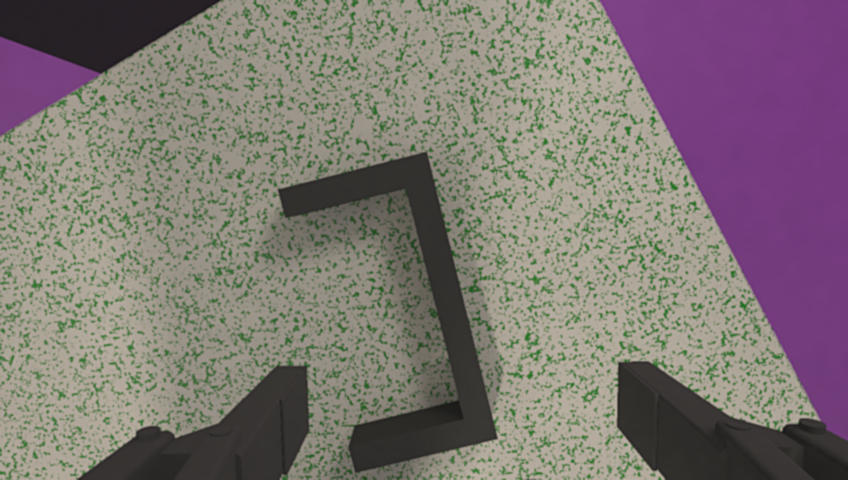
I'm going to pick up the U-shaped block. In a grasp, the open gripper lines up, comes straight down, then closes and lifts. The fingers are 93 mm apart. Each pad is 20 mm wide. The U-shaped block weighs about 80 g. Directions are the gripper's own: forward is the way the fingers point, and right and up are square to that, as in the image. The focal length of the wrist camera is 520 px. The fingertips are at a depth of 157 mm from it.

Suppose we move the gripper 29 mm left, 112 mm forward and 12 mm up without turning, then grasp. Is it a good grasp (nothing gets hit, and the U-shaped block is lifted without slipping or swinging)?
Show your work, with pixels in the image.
Open fingertips: (299, 290) and (480, 288)
Their height above the table: 7 mm
Way in: clear.
The fingers overlap it by 17 mm from their tips.
Width at the pads: 17 mm
Once gripped, the pads press on it head-on.
Weight: about 80 g
Center of mass: (416, 305), 16 mm horizontally from the middle of where it's gripped
The pads can hold that.
Answer: Yes

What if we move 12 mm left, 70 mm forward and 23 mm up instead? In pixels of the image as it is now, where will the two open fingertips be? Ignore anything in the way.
(316, 284) and (531, 281)

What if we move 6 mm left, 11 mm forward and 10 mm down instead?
(298, 414) and (584, 410)

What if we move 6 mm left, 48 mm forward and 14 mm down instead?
(322, 383) and (557, 381)

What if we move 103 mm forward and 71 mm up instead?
(351, 174) and (542, 171)
